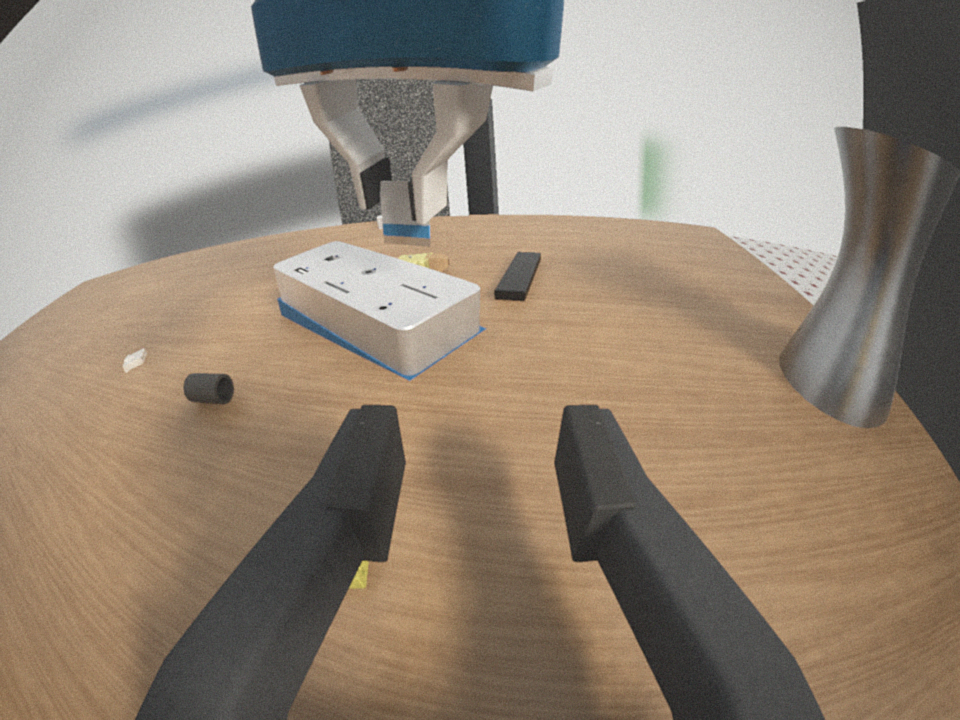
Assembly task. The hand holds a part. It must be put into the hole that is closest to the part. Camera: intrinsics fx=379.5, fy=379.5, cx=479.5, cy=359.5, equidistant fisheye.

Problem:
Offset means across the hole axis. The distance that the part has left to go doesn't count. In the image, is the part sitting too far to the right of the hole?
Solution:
No
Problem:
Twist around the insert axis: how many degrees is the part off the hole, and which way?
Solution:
21°, counterclockwise
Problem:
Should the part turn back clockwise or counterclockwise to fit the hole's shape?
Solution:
clockwise
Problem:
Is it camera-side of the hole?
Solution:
No.
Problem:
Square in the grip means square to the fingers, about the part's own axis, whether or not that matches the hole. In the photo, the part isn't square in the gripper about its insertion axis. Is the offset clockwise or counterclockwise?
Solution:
Counterclockwise
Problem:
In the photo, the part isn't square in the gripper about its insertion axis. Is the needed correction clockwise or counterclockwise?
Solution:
Clockwise
